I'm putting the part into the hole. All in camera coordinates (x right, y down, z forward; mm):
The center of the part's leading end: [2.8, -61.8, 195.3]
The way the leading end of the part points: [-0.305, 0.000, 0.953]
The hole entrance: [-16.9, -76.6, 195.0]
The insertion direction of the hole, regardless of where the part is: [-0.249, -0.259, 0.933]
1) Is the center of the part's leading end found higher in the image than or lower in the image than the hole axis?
lower
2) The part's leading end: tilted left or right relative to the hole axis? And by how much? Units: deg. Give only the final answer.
left, 4°
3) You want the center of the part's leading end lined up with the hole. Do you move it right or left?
left
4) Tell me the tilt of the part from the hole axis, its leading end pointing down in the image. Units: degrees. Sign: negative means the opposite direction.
+15
